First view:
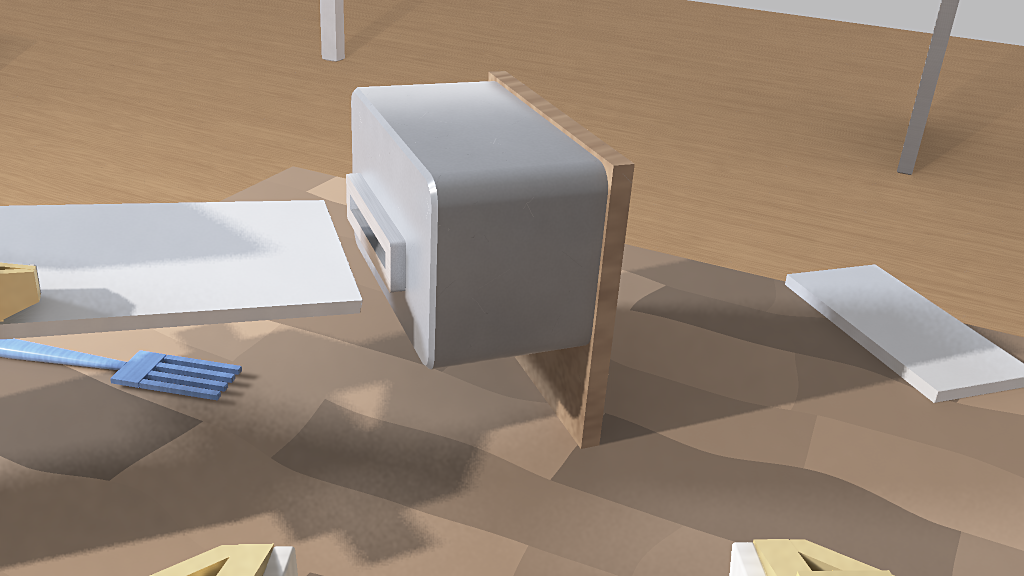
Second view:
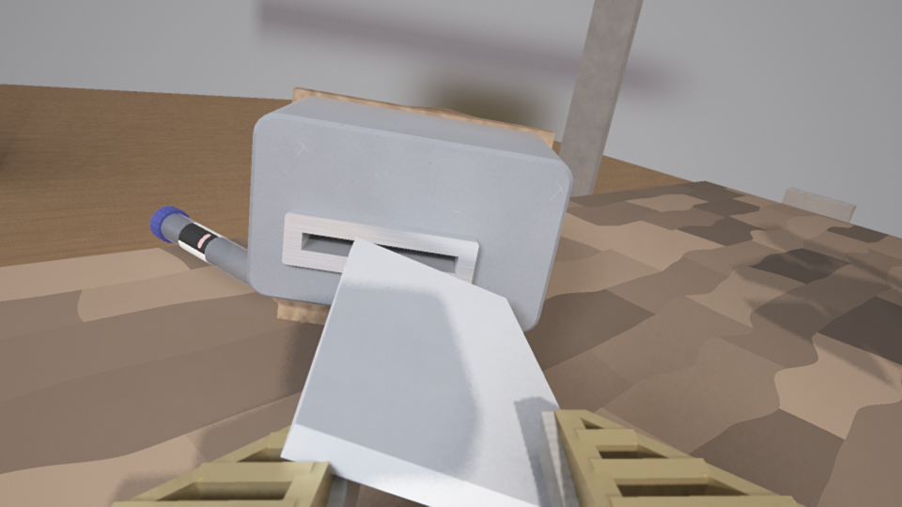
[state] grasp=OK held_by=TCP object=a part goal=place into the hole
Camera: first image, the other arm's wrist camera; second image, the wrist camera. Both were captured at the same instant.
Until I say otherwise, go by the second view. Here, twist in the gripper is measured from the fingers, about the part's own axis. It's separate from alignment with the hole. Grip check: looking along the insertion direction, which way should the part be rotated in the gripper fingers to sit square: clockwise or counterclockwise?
Counterclockwise

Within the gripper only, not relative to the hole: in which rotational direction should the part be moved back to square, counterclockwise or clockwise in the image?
Counterclockwise

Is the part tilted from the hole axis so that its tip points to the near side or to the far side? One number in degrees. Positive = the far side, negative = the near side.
6

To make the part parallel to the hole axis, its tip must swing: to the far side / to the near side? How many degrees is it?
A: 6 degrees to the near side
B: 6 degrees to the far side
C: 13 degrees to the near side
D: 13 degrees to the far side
A

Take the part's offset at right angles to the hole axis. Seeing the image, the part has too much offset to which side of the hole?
The right

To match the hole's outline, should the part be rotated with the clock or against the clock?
against

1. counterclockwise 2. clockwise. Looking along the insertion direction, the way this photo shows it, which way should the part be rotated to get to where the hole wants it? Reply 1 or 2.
1

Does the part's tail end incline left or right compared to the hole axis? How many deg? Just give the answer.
Right, 3 degrees

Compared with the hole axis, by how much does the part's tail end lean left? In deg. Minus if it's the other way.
-3
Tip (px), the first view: (341, 253)
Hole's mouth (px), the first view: (366, 229)
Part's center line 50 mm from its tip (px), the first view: (164, 261)
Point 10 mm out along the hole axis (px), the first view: (335, 232)
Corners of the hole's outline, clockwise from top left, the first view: (349, 193), (385, 252), (385, 269), (350, 209)
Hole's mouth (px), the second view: (379, 253)
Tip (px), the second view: (429, 275)
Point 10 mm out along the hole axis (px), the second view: (376, 265)
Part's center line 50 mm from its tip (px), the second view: (439, 351)
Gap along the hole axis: 1.14 cm
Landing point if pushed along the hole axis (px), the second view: (430, 261)
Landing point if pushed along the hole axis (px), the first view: (378, 249)

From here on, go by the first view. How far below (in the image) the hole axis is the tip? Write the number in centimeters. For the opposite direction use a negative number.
0.67

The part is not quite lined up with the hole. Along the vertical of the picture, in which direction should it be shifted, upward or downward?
Upward
